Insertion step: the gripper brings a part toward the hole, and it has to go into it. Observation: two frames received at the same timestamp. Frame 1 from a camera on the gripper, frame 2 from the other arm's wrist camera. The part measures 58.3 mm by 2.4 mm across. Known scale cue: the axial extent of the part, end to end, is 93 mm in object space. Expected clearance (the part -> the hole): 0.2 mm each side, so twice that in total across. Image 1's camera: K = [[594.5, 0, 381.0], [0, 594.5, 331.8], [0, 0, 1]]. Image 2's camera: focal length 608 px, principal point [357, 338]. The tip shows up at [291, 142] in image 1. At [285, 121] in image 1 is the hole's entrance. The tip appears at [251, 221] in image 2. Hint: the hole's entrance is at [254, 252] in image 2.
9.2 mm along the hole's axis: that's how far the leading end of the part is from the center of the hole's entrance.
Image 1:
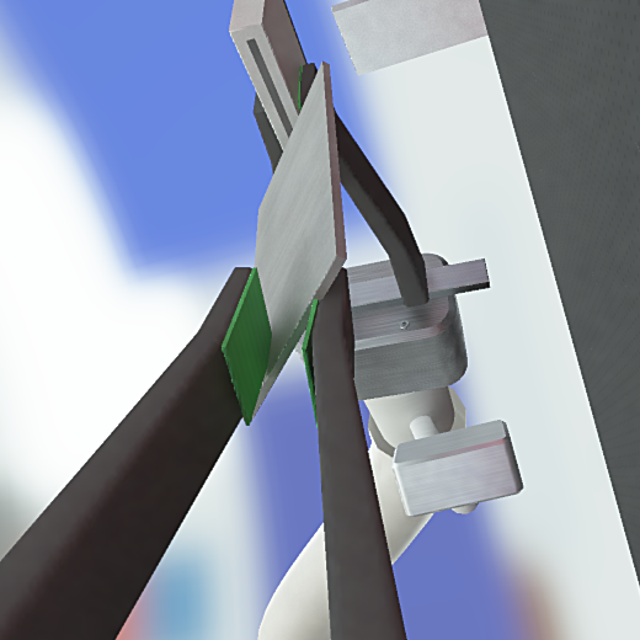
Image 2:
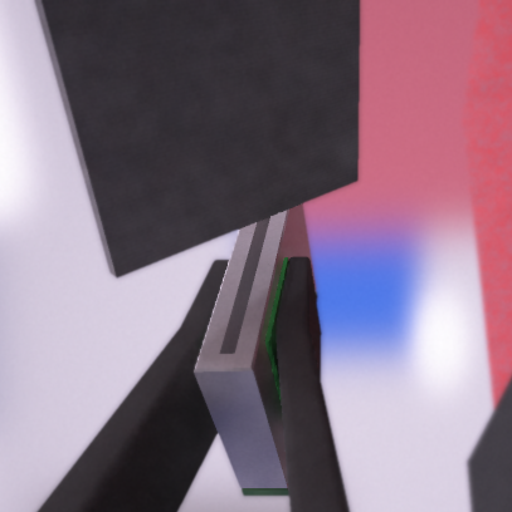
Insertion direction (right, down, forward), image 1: [-0.05, -0.82, 0.57]
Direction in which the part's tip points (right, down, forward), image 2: [-0.01, 0.79, 0.61]
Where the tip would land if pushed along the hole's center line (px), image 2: [259, 259]
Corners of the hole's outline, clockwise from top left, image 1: [246, 40], [254, 38], [316, 184], [309, 186]
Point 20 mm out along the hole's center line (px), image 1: [283, 159]
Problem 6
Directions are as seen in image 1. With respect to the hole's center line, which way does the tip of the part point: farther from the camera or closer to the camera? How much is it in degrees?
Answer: Farther, 9°
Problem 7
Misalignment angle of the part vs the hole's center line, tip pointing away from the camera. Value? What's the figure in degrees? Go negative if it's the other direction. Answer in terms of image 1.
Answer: 9
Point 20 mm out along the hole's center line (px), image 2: [233, 166]
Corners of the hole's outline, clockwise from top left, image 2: [269, 179], [280, 179], [234, 353], [219, 353]
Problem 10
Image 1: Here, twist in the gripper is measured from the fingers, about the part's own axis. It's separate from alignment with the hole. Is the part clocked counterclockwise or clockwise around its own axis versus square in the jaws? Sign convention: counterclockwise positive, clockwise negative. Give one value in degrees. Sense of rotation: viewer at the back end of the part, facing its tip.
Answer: -31
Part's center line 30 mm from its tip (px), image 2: [233, 57]
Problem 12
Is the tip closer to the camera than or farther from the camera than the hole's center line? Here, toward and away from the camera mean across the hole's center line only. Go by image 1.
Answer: Farther
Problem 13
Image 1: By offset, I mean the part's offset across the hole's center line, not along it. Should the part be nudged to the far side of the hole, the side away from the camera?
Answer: No
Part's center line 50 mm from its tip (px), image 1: [289, 234]
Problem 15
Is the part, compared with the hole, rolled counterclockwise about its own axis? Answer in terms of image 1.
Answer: No
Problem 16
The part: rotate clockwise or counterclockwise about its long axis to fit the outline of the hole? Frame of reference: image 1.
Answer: Counterclockwise
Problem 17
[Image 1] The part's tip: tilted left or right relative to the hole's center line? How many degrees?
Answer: Left, 1°
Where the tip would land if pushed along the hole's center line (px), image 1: [291, 125]
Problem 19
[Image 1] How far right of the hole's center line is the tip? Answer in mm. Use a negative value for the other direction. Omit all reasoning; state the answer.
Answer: 2.3
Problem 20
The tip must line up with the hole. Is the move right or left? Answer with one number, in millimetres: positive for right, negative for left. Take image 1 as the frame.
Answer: -2.3
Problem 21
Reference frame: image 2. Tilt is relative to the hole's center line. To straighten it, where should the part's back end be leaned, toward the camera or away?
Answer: It should be leaned toward the camera.
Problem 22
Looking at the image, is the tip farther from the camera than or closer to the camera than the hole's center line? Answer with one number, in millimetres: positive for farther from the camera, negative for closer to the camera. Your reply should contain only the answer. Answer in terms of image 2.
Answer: -2.6
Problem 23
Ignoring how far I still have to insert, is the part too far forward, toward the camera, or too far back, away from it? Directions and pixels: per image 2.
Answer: It's too far forward.
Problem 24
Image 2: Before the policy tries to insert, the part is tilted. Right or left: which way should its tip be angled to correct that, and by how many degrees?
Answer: Right, 7 degrees
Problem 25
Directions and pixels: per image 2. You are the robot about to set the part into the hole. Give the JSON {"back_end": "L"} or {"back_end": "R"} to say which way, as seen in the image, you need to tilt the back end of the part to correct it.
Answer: {"back_end": "L"}
